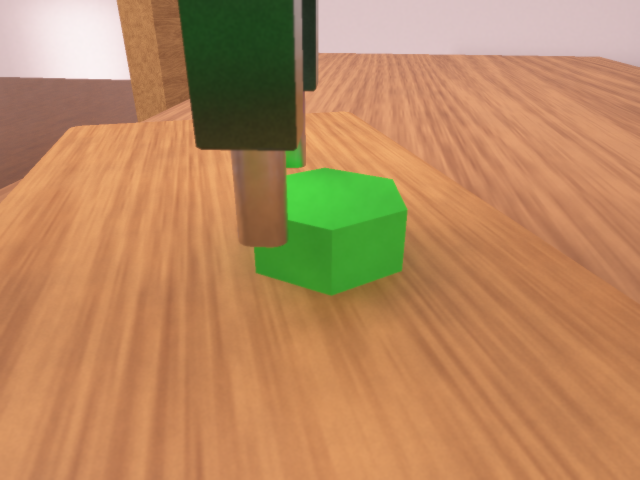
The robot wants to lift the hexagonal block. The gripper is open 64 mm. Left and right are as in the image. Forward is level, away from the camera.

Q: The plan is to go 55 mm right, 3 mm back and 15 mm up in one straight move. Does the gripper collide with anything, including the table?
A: No
